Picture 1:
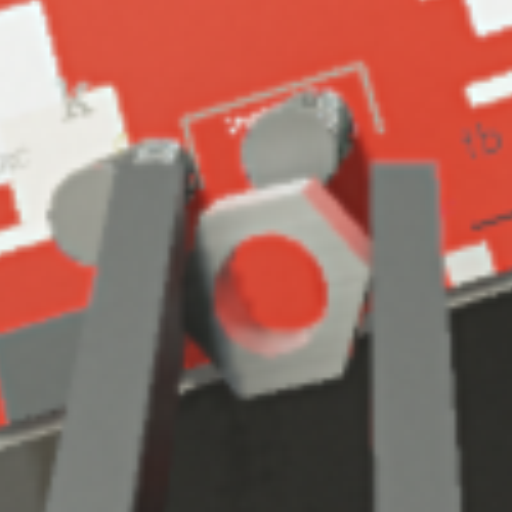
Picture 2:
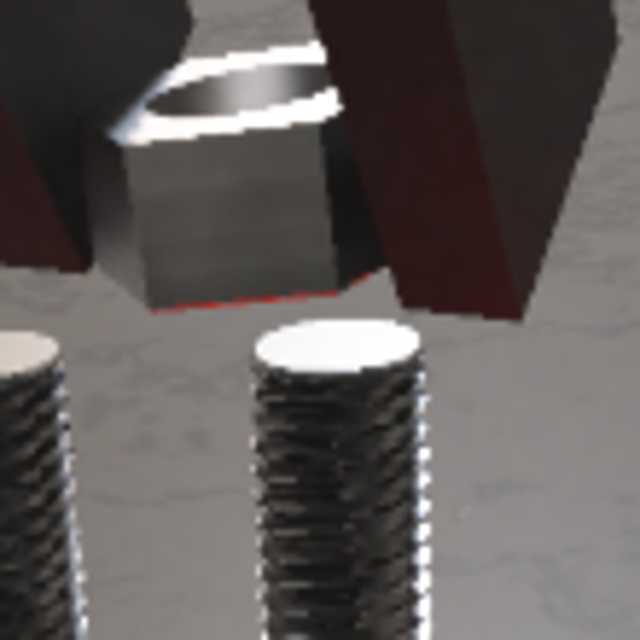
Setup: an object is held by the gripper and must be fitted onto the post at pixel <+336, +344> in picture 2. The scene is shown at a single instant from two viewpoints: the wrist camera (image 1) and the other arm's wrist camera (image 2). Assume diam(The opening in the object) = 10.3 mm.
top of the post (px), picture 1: [288, 154]
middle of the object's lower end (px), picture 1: [286, 273]
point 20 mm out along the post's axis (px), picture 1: [266, 173]
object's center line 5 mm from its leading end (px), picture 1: [277, 285]
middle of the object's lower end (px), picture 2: [270, 254]
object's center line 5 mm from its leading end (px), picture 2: [258, 158]
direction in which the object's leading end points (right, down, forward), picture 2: [0.20, 0.88, 0.43]
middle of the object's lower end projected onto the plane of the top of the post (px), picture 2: [277, 405]
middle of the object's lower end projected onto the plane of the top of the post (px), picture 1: [294, 260]
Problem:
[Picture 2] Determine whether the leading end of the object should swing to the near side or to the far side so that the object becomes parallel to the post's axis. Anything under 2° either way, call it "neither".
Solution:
neither
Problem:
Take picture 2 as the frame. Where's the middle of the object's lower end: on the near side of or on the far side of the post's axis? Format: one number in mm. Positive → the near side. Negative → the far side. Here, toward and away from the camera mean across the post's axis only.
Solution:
+9.7
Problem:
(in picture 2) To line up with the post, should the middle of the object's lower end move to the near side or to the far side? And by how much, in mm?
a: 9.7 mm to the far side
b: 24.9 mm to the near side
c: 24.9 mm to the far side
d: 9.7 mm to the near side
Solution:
a
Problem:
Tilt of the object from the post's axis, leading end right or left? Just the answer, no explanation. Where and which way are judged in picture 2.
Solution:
right
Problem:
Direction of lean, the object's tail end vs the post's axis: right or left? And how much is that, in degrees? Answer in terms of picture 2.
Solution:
5.0° left
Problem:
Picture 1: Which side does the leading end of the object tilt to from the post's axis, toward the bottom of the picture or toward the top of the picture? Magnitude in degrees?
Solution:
2.7° up
